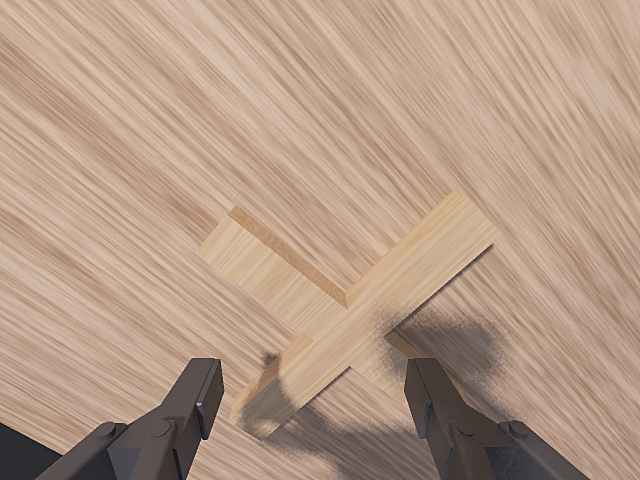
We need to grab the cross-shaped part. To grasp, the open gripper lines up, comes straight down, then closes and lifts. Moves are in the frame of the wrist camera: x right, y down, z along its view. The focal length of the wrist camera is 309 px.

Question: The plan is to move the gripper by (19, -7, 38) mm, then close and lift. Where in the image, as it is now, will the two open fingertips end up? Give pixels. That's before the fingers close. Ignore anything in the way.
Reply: (283, 328) and (421, 328)

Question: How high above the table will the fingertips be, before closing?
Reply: 7 mm

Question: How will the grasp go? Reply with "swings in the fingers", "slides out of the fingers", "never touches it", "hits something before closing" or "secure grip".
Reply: secure grip
